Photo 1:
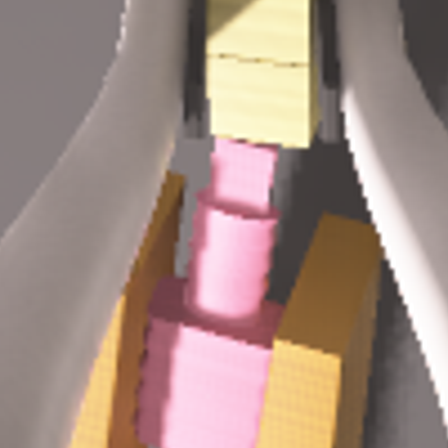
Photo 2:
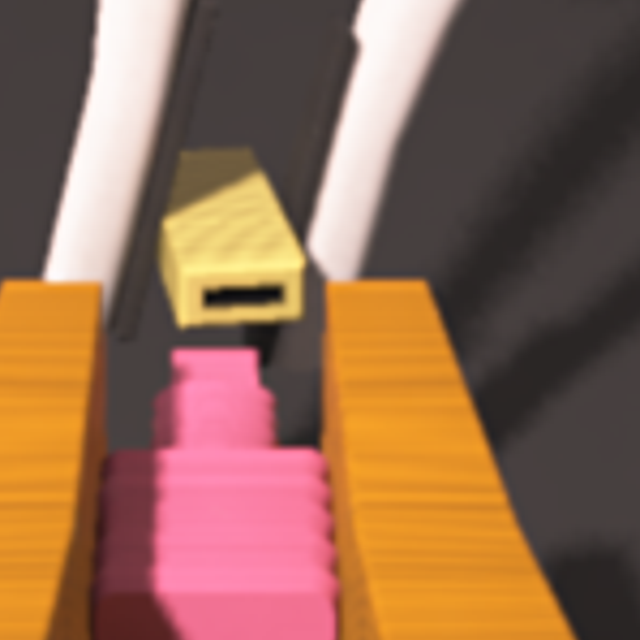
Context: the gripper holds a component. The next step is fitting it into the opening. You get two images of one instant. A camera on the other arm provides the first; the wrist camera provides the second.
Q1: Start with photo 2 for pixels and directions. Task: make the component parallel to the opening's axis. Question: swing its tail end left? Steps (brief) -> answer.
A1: Leading end at (214, 358)
30 mm back along its center line: (214, 589)
If it were straight, that would be at (294, 582)
The difference has a component of 77.1 px left
At about 18.42 px/mm, that's 77.1 / 18.42 = 4.2 mm
Its tail end leans asin(4.2 / 30) = 8° that way, so its leading end points right
Answer: no

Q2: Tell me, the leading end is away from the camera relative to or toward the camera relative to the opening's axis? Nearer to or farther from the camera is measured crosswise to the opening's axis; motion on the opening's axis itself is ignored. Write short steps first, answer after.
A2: Photo 2: leading end at (214, 358), opening at (243, 296)
Photo 1: leading end at (247, 140), opening at (265, 130)
Let g be the gap along the axis, d the offset away from photo 2's camera, and s the offset to the right in photo 2
s ≈ -3.3 mm
In photo 2 it looks 3.1 mm out along the axis: 0.41 g + 0.91 d + 0.02 s = 3.1
In photo 1 it looks 0.9 mm out along the axis: 0.84 g - 0.45 d + 0.31 s = 0.9
Solving: g = 3.3 mm, d = 2.0 mm
Answer: away

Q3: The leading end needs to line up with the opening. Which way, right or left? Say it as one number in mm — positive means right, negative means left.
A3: 3.3
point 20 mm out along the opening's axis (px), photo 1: (268, 319)
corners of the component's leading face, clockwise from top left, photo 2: (173, 349), (255, 349), (255, 367), (173, 367)
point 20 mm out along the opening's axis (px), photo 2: (296, 425)
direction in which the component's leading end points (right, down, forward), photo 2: [0.00, -0.38, 0.92]
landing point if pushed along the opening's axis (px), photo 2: (207, 338)
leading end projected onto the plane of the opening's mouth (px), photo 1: (246, 108)
